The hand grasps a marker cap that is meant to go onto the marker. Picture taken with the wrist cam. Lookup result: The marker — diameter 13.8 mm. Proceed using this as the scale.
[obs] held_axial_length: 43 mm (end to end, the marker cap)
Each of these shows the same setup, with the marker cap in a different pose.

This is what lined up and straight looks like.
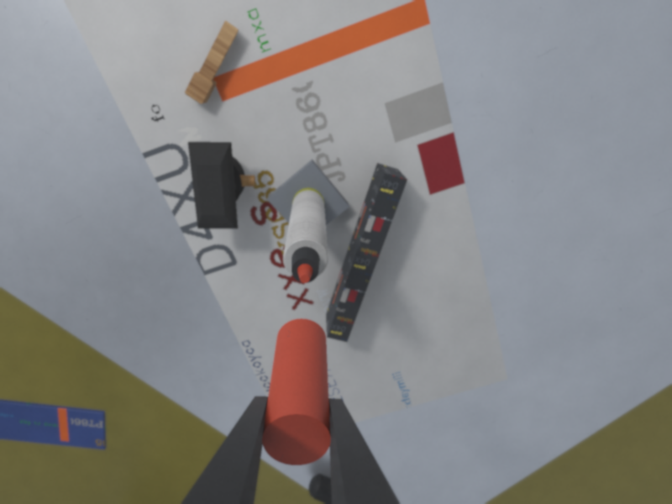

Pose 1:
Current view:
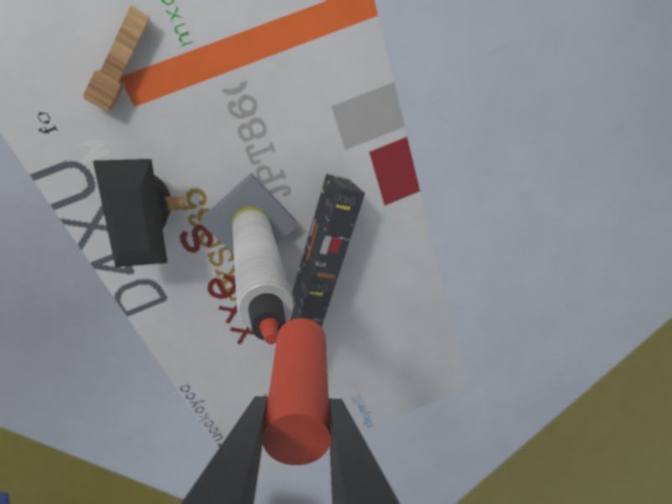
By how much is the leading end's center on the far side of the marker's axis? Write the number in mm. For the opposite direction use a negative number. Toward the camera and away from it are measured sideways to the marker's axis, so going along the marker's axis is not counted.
0

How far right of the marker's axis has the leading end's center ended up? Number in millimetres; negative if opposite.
+10
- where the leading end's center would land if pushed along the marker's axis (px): (299, 331)
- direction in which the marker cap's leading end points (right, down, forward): [-0.03, -0.39, 0.92]

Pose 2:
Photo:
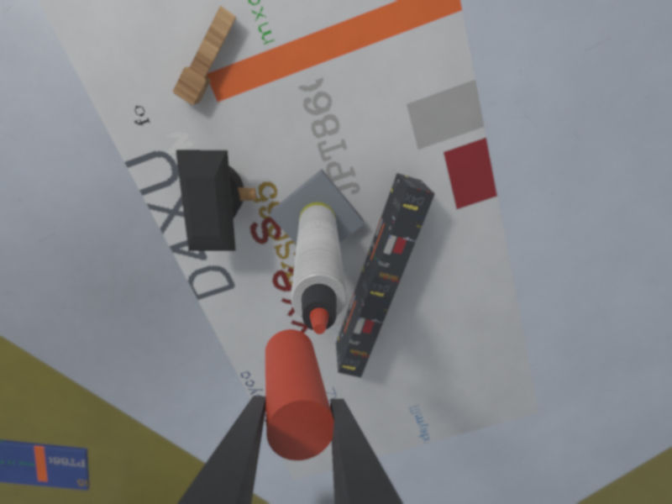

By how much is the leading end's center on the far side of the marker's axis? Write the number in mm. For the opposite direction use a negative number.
+7

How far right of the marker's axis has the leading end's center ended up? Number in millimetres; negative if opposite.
-10
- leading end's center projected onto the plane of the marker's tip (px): (290, 345)
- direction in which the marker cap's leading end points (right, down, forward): [-0.15, -0.22, 0.96]

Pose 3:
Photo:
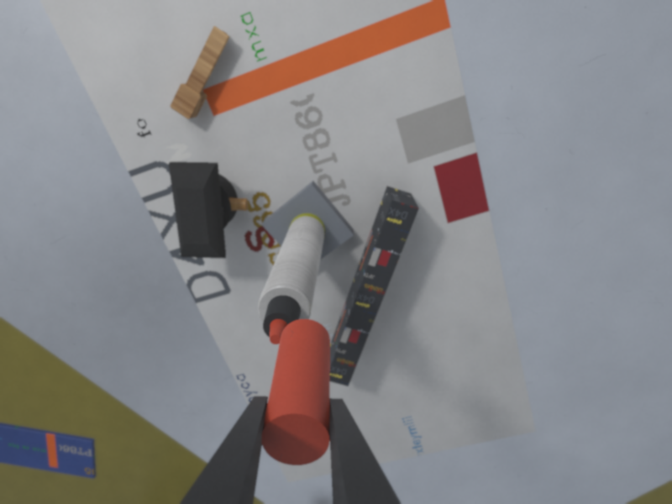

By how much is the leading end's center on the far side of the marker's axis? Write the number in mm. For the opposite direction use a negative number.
-8

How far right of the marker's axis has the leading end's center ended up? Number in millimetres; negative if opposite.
+10
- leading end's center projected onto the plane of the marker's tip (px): (307, 328)
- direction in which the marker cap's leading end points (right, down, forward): [0.00, -0.38, 0.93]

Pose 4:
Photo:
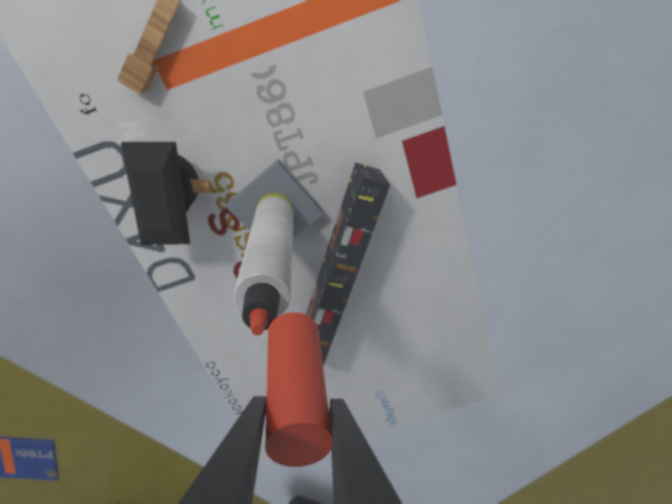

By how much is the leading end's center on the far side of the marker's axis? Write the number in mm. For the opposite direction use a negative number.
-3

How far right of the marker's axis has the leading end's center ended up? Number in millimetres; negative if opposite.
+12
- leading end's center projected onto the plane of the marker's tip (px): (293, 325)
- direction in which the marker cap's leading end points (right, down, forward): [-0.11, -0.49, 0.87]

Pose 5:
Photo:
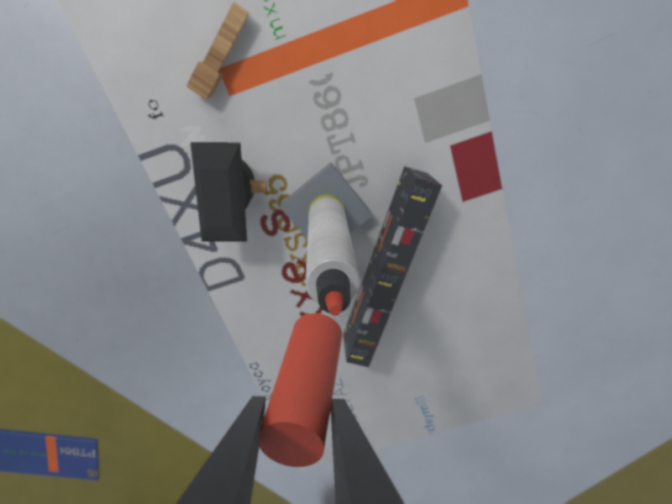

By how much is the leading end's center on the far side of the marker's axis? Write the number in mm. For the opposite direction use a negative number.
+2

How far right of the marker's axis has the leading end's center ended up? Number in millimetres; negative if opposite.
-6
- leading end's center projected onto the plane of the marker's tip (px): (317, 315)
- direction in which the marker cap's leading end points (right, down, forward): [0.13, -0.48, 0.87]
